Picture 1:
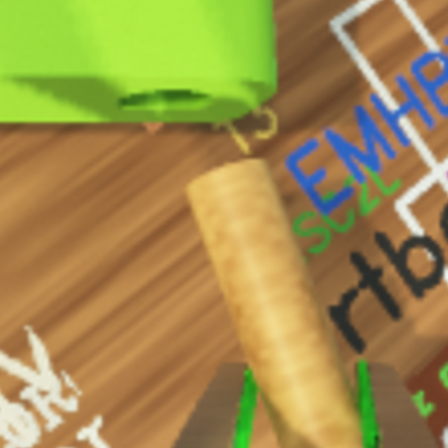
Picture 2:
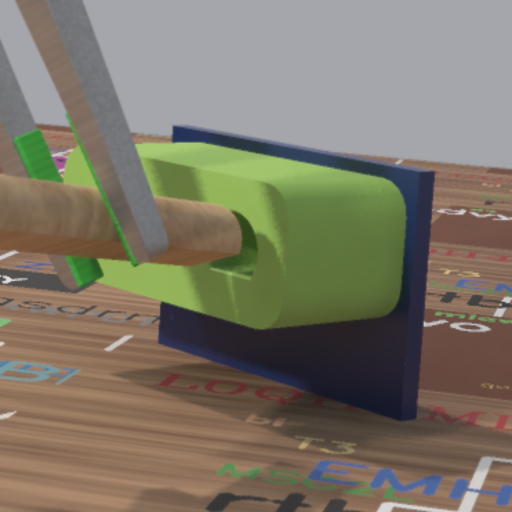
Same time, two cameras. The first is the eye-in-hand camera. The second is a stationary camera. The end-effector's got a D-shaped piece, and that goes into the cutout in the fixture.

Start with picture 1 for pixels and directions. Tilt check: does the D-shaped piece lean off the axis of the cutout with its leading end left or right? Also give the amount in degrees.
17 degrees left
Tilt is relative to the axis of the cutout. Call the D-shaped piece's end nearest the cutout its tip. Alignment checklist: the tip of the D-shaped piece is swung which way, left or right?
left
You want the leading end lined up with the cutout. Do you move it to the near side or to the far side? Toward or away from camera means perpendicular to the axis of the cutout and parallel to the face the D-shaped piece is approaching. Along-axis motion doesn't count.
far side
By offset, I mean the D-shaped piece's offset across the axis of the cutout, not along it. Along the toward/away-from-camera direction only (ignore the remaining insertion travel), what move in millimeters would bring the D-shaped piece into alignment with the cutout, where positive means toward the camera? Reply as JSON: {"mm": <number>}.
{"mm": -1}
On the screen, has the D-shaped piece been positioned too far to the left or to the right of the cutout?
It has been positioned too far to the right.
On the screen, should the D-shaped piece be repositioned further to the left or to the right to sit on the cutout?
It should be repositioned further to the left.
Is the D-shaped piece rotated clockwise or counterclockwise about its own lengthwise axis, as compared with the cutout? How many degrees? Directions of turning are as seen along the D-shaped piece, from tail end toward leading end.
22 degrees counterclockwise
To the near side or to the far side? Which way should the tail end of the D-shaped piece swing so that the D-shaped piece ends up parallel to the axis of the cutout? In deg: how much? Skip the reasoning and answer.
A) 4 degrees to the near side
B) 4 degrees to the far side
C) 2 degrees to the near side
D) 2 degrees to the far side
B
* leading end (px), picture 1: (226, 175)
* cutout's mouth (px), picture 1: (165, 102)
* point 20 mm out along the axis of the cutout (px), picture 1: (170, 232)
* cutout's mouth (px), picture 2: (231, 249)
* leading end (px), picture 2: (211, 240)
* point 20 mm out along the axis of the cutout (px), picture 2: (147, 255)
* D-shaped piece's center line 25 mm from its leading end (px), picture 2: (131, 231)
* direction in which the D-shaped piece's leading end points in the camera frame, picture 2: [0.55, 0.14, 0.83]
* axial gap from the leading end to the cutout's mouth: 1.2 cm
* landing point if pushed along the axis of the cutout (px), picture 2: (261, 237)
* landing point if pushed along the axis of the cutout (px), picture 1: (222, 97)
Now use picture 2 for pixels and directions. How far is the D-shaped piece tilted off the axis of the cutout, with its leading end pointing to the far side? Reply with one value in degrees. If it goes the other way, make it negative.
17
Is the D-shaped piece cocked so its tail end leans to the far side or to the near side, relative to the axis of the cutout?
near side
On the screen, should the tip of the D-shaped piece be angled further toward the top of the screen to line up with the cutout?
Yes
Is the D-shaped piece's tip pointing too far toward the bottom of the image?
Yes
